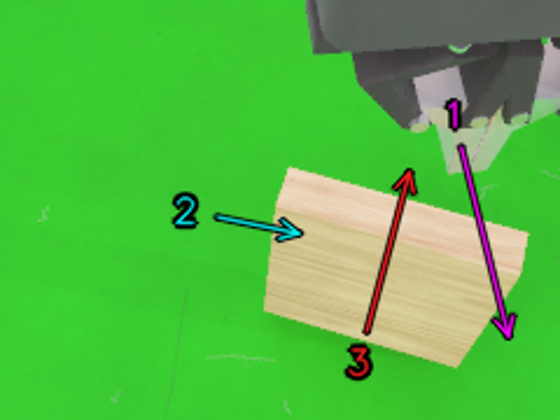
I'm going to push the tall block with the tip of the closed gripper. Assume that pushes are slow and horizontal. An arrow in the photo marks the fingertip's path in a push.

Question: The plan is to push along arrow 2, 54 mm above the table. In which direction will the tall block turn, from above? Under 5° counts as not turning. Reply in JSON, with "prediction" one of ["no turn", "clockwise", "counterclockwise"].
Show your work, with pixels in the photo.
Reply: The push goes from (217, 217) to (298, 233).
In the photo, it goes mostly right.
The center of mass is at (380, 276). Projected to the push's height, it's at (389, 251).
The push's line passes through the center of mass.
Pushing right, through the center of mass, slides it with almost no turn.
Answer: {"prediction": "no turn"}
